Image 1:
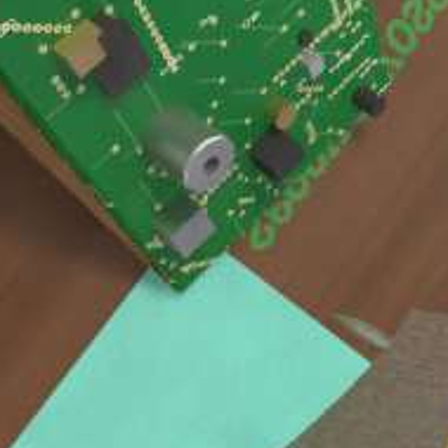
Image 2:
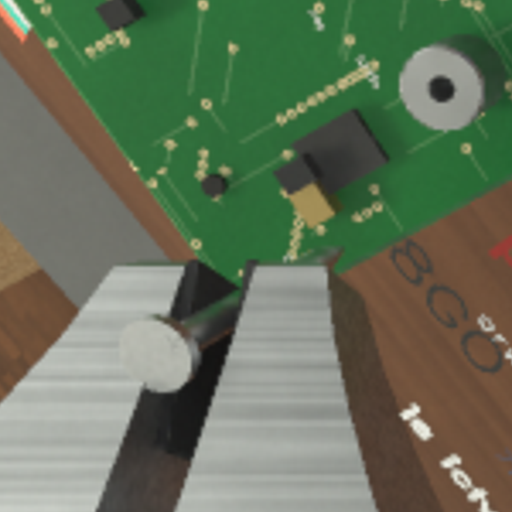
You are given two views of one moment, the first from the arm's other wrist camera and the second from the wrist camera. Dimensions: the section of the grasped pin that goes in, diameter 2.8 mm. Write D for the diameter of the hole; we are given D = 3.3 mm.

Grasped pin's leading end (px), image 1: (333, 314)
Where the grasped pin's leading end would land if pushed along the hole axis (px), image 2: (448, 164)
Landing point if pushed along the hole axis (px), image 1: (164, 186)
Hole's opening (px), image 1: (211, 165)
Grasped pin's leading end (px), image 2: (343, 248)
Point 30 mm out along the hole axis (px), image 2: (350, 144)

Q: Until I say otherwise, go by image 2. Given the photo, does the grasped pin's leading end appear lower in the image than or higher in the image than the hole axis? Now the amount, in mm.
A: Lower, 9.3 mm

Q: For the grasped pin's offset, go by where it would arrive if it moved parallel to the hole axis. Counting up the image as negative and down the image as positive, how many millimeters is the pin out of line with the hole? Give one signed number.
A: +9.3 mm

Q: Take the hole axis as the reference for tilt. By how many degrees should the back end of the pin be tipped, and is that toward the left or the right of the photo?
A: 8°, toward the right.
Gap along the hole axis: 34.9 mm
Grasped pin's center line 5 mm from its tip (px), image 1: (360, 331)
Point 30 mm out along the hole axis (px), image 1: (351, 268)
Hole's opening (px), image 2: (441, 89)
